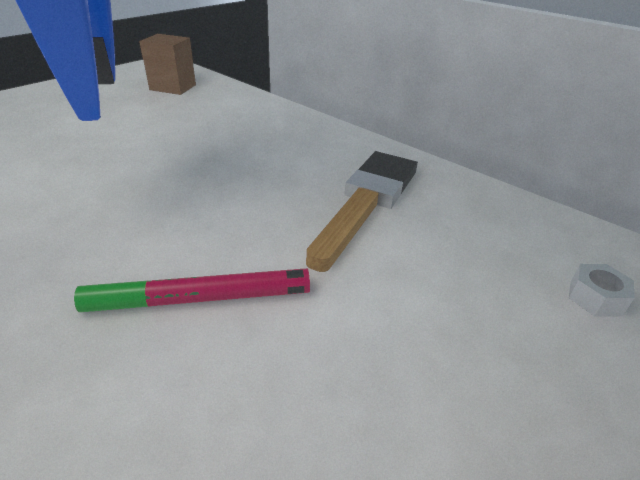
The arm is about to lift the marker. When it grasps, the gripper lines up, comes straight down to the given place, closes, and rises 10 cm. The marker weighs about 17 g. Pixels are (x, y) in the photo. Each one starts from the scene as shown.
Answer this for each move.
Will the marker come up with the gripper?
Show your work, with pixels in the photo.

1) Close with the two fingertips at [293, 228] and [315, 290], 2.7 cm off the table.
Way in: clear.
Between the pads: nothing. They close 1.1 cm short of it.
Answer: No

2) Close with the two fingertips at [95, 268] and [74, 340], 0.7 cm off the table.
Way in: clear.
The fingers overlap it by 0.9 cm from their tips.
Width at the pads: 1.5 cm
Once gripped, the pads press on it head-on.
Weight: about 17 g
Center of mass: [197, 289], 6.6 cm horizontally from the middle of where it's gripped
The pads can hold that.
Answer: Yes

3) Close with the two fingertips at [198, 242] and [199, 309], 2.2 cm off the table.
Way in: clear.
Between the pads: nothing. They close 0.5 cm short of it.
Answer: No
